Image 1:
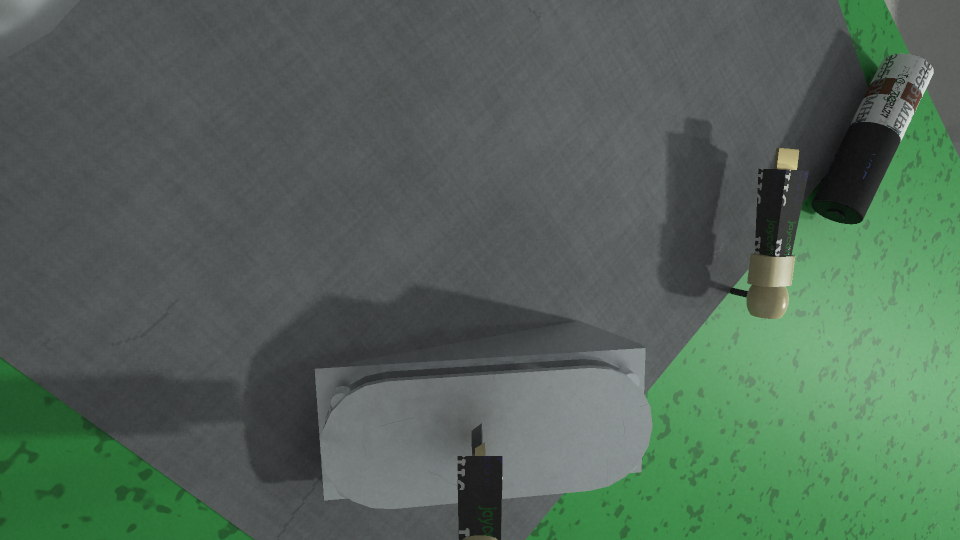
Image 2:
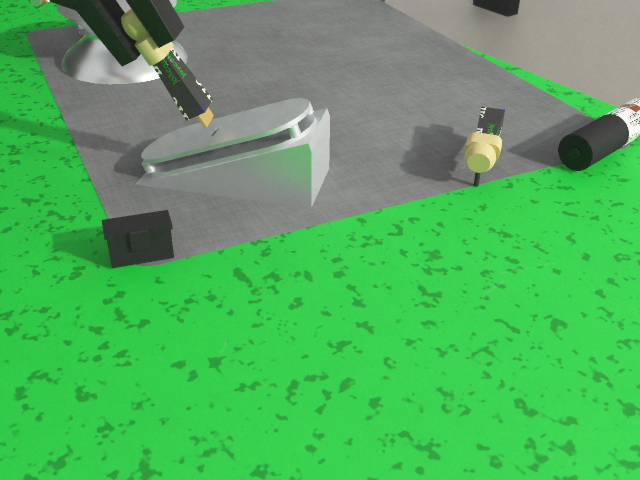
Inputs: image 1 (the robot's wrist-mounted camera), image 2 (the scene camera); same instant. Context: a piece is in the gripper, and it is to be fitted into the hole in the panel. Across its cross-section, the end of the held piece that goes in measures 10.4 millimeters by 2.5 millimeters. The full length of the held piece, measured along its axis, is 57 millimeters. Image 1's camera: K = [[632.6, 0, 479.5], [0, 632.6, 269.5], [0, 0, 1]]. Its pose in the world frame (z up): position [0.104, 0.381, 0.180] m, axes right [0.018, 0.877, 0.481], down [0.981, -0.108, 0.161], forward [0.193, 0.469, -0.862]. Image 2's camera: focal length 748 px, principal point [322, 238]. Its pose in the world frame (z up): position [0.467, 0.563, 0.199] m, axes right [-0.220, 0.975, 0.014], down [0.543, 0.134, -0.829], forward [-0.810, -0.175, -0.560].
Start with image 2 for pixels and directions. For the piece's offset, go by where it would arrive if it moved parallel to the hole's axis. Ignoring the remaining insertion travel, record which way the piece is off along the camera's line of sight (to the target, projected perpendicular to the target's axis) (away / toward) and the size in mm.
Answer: Toward, 1.4 mm

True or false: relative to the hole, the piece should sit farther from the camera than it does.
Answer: True

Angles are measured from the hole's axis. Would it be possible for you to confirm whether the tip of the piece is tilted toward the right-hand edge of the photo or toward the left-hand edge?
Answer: It is tilted toward the right-hand edge.

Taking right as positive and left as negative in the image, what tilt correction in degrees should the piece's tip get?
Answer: -10°

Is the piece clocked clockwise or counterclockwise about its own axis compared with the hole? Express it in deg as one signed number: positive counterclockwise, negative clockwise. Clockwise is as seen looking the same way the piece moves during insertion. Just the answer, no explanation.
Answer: -1

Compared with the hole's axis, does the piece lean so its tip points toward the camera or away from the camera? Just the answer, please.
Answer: away
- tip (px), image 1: [480, 459]
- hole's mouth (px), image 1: [477, 443]
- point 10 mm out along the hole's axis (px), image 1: [482, 462]
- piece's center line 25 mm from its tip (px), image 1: [480, 531]
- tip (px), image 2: [208, 122]
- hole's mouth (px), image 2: [214, 131]
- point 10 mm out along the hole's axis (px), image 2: [205, 111]
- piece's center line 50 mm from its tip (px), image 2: [141, 25]
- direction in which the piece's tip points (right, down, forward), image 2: [0.48, 0.72, 0.50]
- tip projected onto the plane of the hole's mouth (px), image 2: [213, 133]
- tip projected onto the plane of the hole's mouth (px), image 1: [477, 449]
